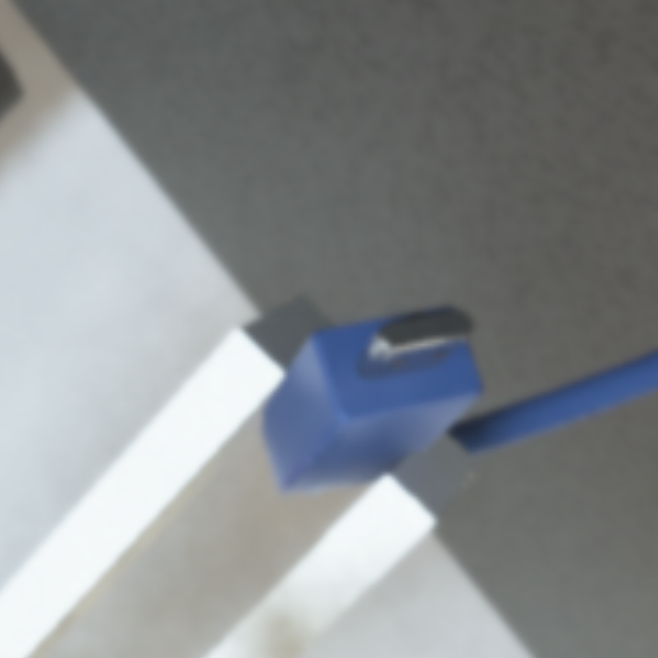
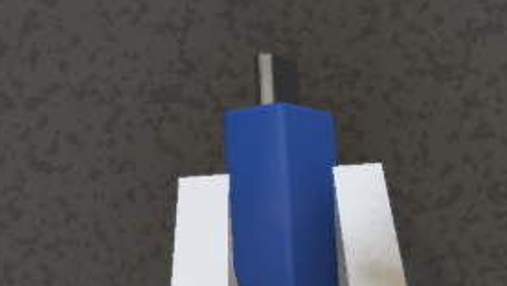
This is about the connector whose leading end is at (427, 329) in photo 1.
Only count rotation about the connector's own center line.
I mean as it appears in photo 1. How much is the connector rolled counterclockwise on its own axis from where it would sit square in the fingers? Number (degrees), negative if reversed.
-31
